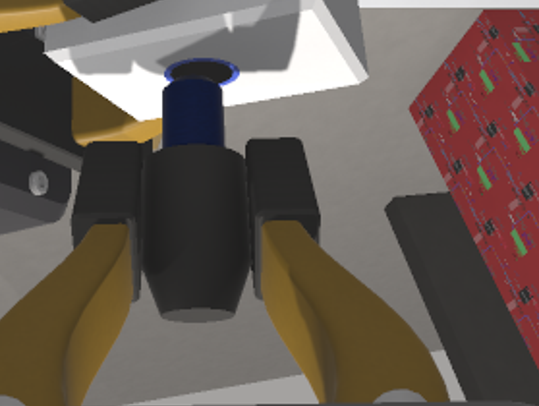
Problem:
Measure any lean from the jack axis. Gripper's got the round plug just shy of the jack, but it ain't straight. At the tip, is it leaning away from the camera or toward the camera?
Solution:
Away
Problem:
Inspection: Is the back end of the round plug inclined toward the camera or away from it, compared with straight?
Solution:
The back end is inclined 3.0° toward the camera.
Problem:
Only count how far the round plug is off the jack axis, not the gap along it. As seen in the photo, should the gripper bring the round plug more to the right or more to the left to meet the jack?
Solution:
It should bring it more to the right.
